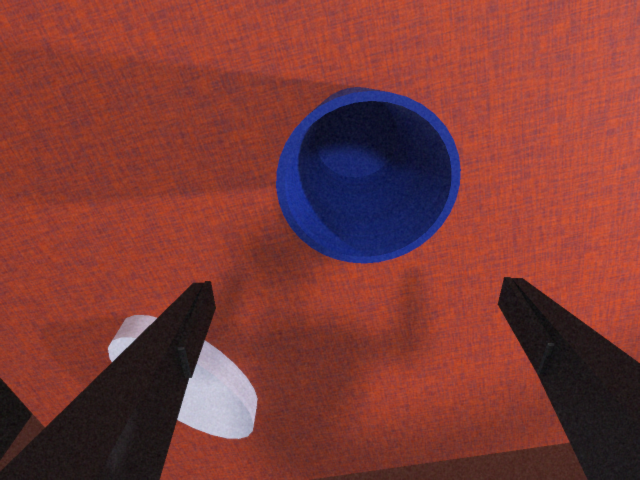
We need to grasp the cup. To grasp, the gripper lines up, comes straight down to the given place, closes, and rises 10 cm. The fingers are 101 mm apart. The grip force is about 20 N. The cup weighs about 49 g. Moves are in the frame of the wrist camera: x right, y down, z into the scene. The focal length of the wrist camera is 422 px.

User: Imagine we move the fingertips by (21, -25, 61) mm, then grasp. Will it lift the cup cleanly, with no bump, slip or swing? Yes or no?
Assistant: No
